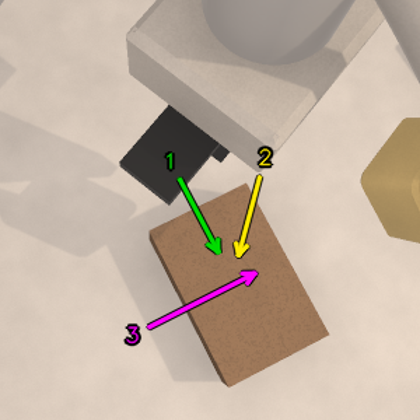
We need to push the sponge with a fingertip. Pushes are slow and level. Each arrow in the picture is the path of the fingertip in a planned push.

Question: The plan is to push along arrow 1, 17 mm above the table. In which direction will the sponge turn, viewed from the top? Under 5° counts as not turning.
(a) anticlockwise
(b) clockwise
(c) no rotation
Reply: c
